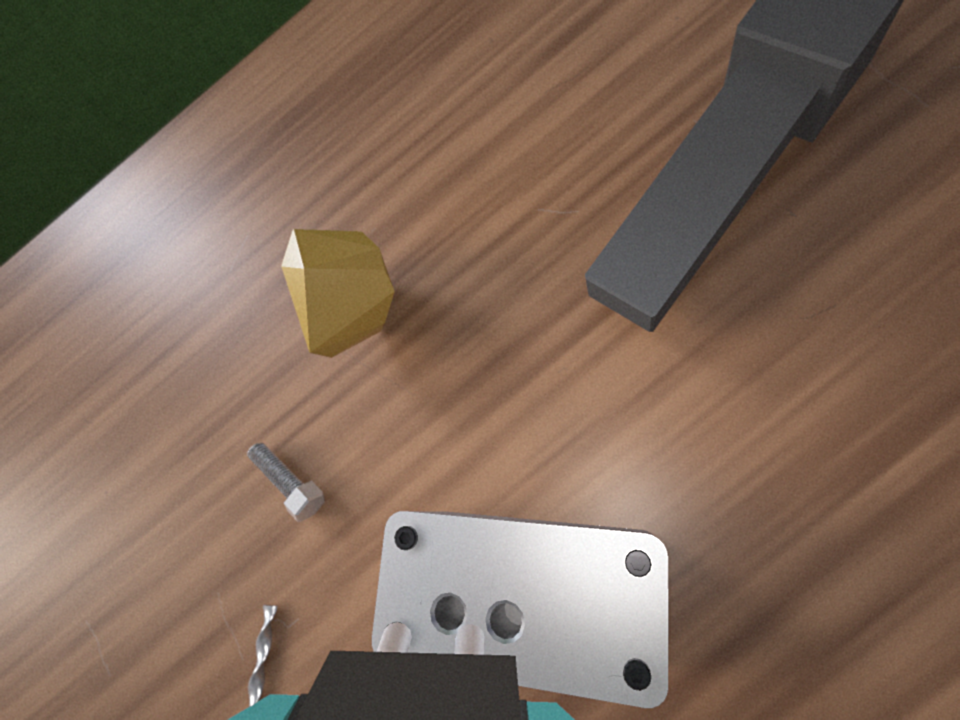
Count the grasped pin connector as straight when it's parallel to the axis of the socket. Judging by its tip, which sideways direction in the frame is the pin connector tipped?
Left

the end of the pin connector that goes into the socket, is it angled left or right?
left

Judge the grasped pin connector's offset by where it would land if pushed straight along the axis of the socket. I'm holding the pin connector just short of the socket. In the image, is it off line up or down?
up

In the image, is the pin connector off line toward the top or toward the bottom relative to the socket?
Toward the top

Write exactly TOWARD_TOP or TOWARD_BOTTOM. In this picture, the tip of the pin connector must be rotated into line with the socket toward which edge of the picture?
TOWARD_BOTTOM

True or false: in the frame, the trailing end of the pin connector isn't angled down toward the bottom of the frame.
False

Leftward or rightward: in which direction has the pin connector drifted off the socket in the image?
Leftward
